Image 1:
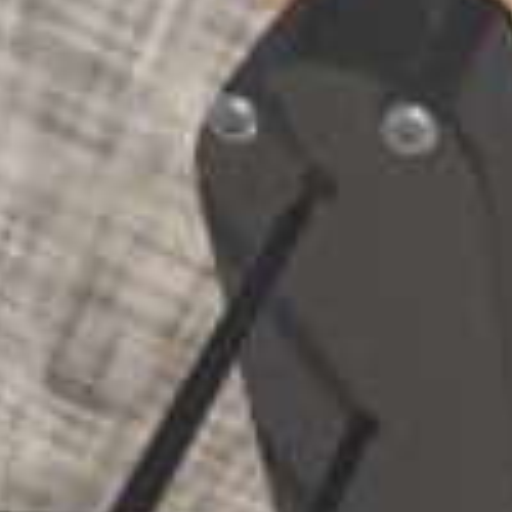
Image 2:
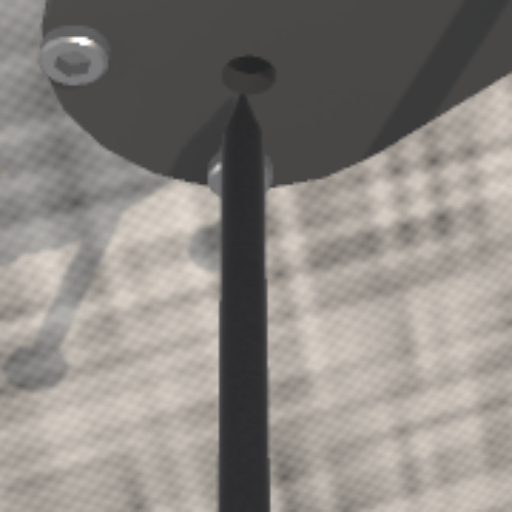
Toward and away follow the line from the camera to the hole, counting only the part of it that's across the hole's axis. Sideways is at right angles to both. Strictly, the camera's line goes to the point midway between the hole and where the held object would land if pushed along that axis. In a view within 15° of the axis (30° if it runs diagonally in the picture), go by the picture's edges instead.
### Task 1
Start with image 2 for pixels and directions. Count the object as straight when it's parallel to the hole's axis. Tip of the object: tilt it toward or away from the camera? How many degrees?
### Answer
Toward, 3°

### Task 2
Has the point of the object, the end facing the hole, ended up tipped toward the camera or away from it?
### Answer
Away from it

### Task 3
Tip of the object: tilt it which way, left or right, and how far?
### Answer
3° to the right

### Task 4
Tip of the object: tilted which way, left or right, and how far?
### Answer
3° to the left
